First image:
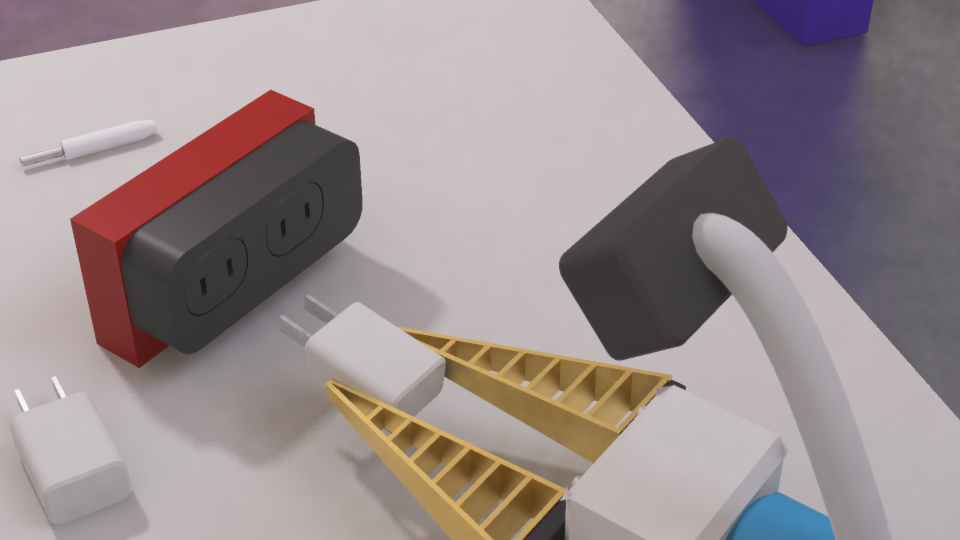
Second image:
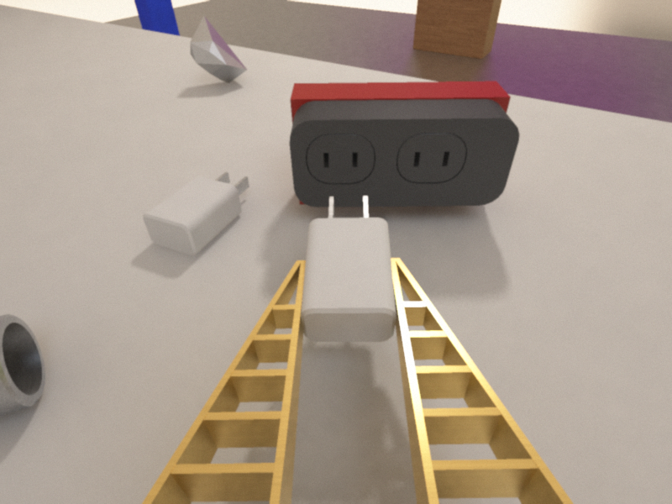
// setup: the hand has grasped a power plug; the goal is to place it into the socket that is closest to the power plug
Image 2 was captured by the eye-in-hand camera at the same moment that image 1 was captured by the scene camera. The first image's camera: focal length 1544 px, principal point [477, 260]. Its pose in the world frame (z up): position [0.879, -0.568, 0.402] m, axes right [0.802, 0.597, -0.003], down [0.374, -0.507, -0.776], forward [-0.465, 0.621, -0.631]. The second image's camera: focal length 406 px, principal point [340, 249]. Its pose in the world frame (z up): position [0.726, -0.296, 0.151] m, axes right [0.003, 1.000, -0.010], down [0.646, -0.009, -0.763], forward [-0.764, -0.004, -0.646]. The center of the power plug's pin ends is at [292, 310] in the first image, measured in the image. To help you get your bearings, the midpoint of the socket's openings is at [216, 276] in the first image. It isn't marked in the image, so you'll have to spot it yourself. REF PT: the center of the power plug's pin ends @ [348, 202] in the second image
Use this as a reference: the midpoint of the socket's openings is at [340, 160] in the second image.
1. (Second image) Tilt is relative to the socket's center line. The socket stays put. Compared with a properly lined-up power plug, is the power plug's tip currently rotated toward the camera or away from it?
The tip is rotated 8° toward the camera.

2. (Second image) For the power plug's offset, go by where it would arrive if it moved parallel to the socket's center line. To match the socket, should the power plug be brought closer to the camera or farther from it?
Closer

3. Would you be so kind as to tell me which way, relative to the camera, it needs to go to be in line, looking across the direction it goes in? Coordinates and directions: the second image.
Toward the camera

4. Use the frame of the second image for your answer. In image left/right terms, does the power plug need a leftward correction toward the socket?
Yes

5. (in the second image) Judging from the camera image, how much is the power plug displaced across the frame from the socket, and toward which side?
2.9 mm toward the right

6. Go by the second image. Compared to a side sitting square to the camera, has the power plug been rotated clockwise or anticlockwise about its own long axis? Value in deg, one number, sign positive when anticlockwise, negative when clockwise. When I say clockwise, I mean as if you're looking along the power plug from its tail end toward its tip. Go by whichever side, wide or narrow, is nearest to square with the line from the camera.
1

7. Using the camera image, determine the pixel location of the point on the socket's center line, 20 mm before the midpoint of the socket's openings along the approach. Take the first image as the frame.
[260, 299]

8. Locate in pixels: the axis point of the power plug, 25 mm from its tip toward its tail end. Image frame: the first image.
[348, 349]

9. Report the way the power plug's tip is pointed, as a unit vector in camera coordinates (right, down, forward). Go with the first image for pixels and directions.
[-0.78, -0.49, 0.38]

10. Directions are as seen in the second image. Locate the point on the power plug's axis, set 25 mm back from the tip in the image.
[348, 251]

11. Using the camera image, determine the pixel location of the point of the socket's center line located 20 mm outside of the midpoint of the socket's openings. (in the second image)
[340, 183]

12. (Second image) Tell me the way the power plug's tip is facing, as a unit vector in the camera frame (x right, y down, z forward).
[0.01, -0.75, 0.67]

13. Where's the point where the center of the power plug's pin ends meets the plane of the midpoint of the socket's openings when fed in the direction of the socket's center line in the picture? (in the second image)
[347, 162]

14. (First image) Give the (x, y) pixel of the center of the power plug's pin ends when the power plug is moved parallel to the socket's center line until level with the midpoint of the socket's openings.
[223, 274]

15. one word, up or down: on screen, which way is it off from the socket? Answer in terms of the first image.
up
